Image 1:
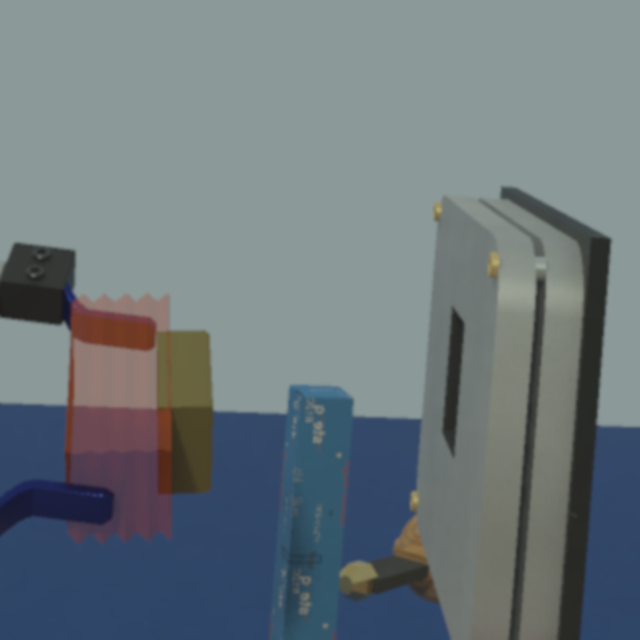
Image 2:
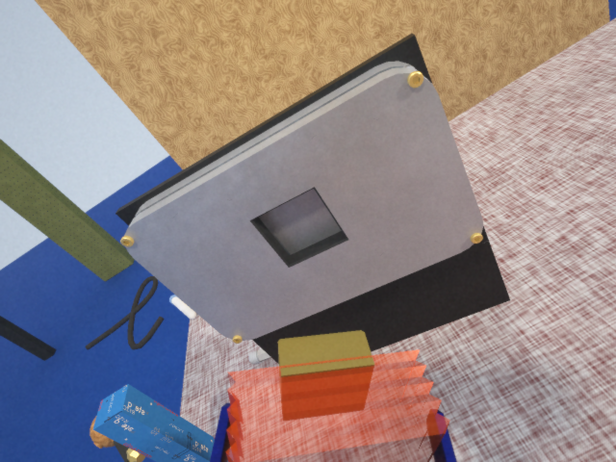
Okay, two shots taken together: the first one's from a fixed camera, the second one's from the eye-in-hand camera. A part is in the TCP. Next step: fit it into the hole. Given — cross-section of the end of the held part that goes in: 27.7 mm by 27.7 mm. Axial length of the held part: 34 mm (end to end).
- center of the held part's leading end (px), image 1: [210, 410]
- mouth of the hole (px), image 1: [453, 379]
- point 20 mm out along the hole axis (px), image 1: [371, 374]
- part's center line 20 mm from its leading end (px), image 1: [128, 412]
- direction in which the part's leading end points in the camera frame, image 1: [0.99, -0.01, 0.11]
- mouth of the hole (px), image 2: [300, 230]
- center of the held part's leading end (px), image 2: [319, 358]
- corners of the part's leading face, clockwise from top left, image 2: [279, 339], [361, 330], [353, 374], [281, 383]
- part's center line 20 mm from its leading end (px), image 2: [330, 416]
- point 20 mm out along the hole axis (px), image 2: [302, 259]
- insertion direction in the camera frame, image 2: [-0.04, -0.59, 0.80]
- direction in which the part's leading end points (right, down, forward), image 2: [-0.14, -0.62, 0.77]
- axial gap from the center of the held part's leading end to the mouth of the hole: 58.5 mm
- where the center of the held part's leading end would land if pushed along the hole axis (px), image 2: [310, 249]
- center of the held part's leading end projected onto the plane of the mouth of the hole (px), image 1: [448, 427]
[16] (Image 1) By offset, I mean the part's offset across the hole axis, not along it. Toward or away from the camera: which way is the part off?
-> Away from the camera
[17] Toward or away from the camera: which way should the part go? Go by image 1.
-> Toward the camera
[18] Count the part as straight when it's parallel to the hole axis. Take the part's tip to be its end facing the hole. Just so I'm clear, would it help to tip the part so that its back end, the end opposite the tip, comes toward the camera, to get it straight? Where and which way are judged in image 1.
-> No
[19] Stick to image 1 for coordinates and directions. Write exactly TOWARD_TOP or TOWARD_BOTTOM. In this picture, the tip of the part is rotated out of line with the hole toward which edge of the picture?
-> TOWARD_TOP
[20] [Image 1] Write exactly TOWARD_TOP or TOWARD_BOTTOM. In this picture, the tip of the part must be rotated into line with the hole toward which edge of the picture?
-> TOWARD_BOTTOM
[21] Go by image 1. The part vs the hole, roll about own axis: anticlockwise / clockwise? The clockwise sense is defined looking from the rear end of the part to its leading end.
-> clockwise
